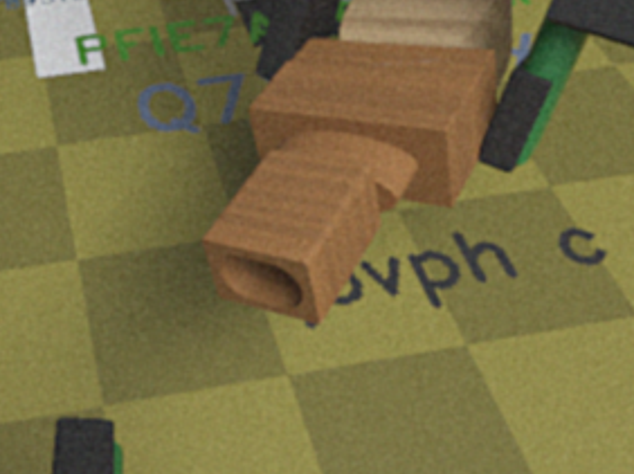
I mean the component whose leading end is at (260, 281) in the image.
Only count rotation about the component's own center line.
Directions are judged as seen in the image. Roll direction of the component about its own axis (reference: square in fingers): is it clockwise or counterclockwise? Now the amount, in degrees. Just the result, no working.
Counterclockwise, 18°

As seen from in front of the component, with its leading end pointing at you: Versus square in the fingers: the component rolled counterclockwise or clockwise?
Counterclockwise

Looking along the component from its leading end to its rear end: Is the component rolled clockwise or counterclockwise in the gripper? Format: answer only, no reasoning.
Counterclockwise

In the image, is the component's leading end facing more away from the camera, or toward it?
Toward
